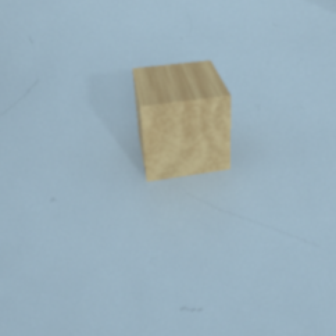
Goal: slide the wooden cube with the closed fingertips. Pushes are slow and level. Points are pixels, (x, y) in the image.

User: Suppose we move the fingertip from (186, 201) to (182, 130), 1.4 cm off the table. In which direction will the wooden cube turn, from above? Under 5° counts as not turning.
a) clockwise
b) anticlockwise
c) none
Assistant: c
